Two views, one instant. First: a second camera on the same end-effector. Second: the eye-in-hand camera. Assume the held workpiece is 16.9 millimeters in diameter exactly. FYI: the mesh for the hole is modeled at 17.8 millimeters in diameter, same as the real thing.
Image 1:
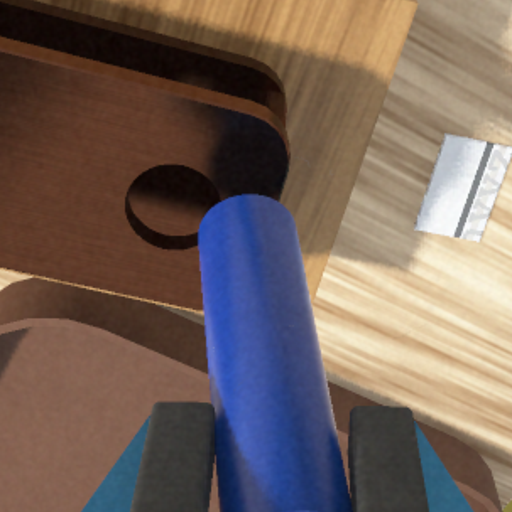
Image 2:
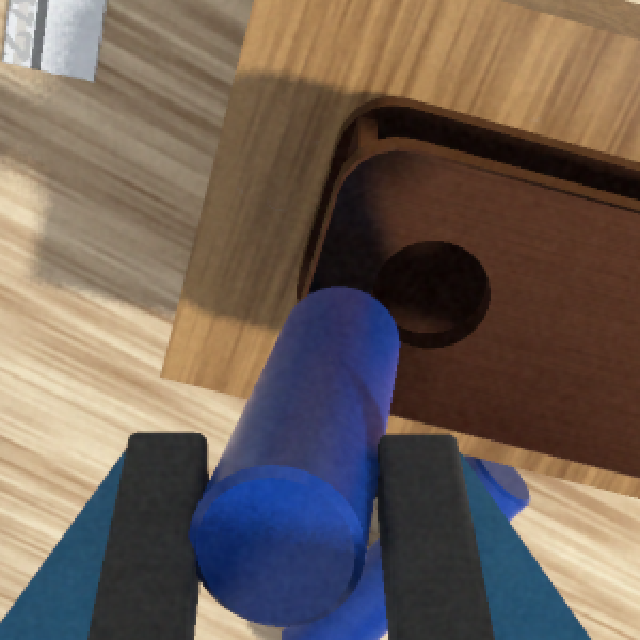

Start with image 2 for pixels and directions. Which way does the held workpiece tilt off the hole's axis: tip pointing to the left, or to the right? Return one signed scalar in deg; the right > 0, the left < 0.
4
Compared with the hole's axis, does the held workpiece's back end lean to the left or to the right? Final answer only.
left
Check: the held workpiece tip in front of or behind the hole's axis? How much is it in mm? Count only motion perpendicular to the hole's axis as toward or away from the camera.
0.8 mm behind
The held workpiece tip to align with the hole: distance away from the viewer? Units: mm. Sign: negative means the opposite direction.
-0.8
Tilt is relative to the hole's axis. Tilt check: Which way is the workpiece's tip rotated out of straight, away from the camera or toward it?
The tip is rotated 9° away from the camera.
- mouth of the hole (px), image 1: (173, 208)
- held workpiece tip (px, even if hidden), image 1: (247, 231)
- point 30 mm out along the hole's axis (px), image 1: (160, 295)
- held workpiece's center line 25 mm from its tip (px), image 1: (260, 329)
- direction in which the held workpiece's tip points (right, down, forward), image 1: [-0.11, -0.66, 0.74]
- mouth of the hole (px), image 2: (431, 295)
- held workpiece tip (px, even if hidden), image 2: (340, 342)
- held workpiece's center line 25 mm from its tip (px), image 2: (322, 401)
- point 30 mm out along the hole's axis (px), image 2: (444, 388)
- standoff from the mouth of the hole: 12.6 mm
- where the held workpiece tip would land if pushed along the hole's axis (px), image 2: (341, 306)
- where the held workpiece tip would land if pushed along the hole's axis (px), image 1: (247, 198)
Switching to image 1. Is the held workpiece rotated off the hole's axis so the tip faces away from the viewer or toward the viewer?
toward
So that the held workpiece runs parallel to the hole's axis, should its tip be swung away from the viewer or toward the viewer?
away
